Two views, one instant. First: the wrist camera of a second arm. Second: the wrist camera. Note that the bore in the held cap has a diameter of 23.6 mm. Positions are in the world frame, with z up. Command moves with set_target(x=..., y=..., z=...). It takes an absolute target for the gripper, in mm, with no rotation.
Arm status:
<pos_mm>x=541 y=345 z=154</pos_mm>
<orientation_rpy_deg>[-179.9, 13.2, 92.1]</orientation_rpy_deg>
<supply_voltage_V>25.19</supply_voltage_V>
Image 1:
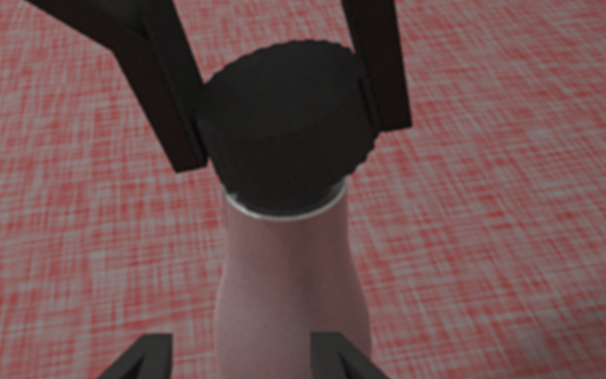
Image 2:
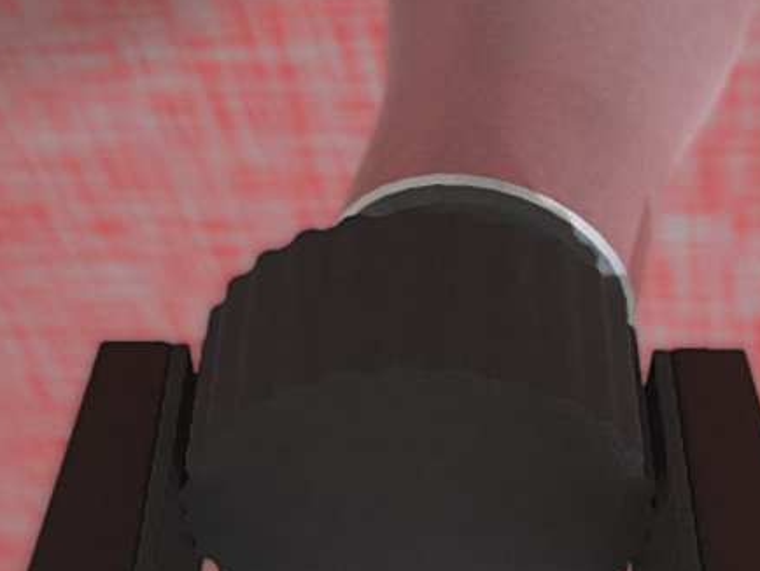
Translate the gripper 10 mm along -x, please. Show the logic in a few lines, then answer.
Now at x=541 y=345 z=154
Move by x=-10 y=0 z=0
x: 541 - 10 = 531
y: 345 + 0 = 345
z: 154 + 0 = 154
Answer: set_target(x=531, y=345, z=154)
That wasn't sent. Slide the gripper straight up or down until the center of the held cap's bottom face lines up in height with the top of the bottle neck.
set_target(x=541, y=345, z=147)
